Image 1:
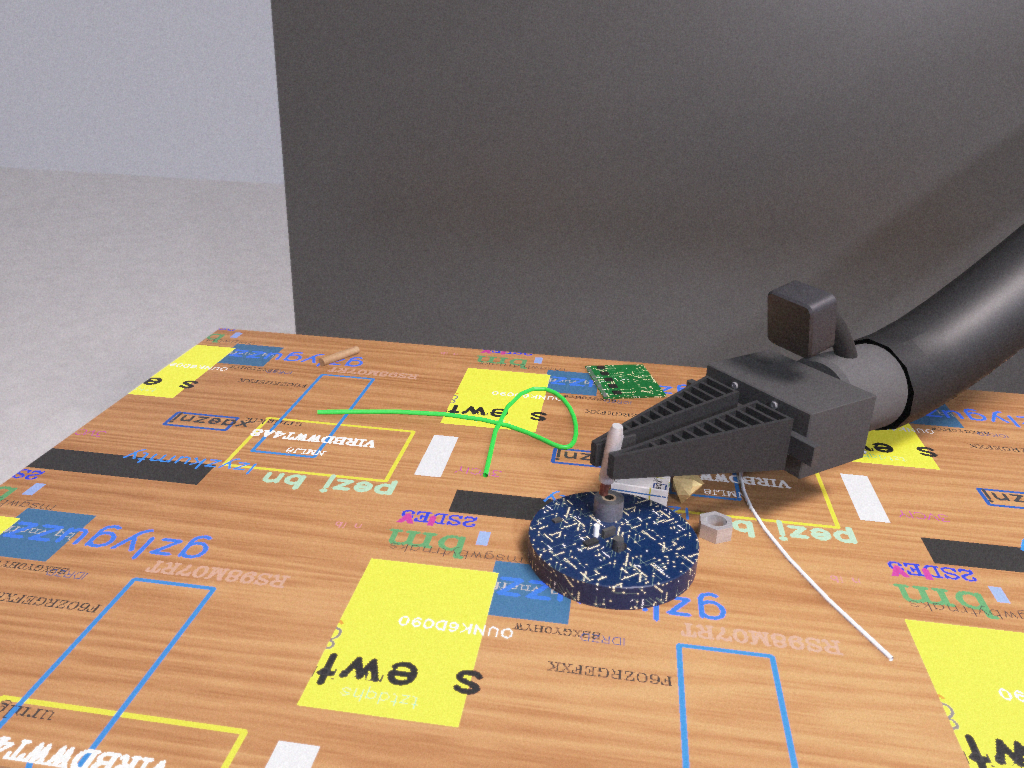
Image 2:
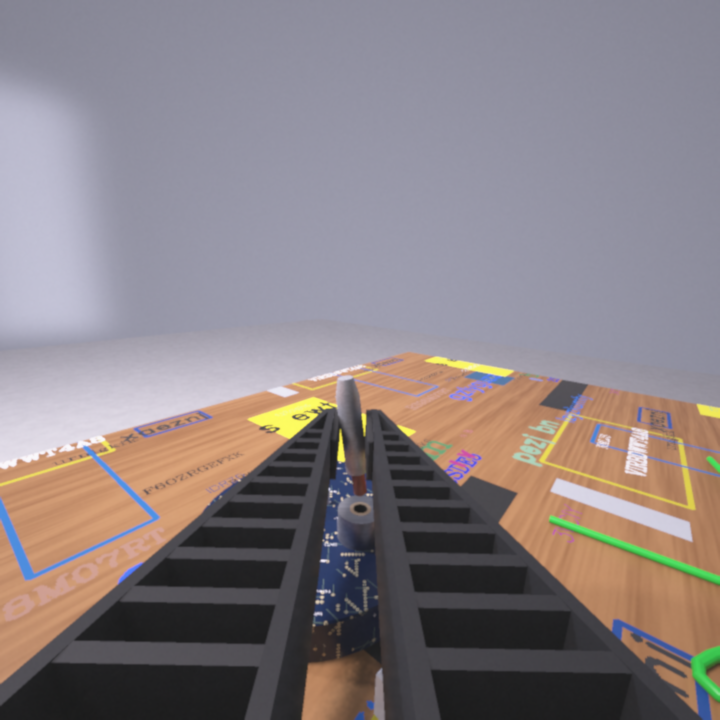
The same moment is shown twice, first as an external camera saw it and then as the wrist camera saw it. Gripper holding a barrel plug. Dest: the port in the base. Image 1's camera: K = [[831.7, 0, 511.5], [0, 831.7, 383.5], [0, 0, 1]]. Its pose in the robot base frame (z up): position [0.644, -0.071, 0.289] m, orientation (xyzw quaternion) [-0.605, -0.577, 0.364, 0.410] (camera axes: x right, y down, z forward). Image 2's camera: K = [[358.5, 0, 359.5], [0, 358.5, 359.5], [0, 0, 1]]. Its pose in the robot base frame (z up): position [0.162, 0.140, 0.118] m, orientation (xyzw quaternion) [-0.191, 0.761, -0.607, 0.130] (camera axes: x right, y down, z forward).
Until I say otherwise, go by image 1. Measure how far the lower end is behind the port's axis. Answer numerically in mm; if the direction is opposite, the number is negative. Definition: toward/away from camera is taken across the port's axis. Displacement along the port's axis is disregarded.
-3.1

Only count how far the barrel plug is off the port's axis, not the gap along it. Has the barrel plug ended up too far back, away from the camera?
No

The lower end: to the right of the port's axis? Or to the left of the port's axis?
left

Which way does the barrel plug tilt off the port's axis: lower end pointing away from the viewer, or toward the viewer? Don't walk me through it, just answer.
away

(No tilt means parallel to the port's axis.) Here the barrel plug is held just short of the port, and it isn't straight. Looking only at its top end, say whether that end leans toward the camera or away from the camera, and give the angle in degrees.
Toward the camera, 7°
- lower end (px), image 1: (603, 494)
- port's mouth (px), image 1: (609, 497)
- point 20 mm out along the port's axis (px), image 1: (611, 468)
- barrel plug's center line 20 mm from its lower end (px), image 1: (608, 467)
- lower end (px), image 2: (360, 493)
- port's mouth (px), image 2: (360, 508)
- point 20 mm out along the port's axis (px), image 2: (362, 463)
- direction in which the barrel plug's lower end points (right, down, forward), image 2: [0.12, 0.97, 0.23]
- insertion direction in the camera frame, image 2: [-0.03, 0.97, 0.23]
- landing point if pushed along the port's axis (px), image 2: (360, 501)
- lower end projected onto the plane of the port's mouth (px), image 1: (602, 499)
